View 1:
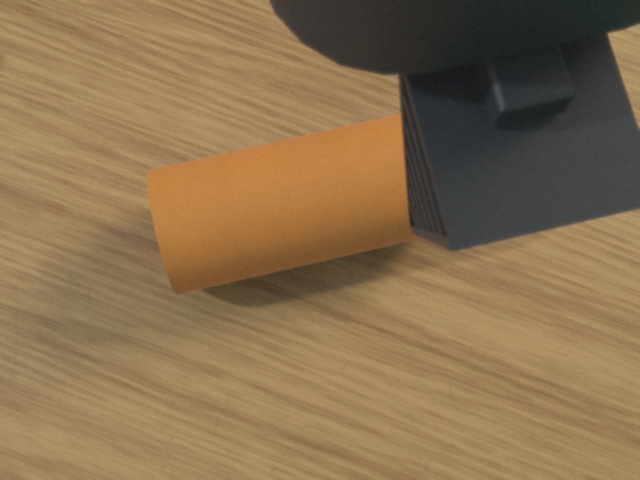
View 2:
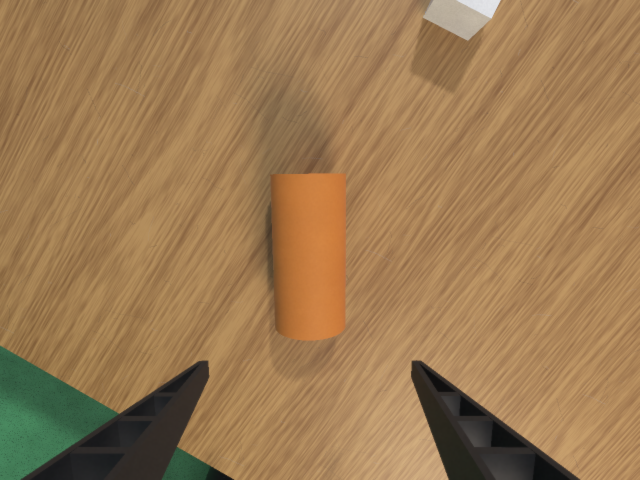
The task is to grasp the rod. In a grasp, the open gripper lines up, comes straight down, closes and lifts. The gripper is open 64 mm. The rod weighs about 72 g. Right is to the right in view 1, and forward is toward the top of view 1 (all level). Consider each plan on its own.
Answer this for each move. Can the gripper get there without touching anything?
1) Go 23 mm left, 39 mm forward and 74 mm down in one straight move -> No
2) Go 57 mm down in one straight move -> Yes
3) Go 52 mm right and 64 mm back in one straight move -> Yes
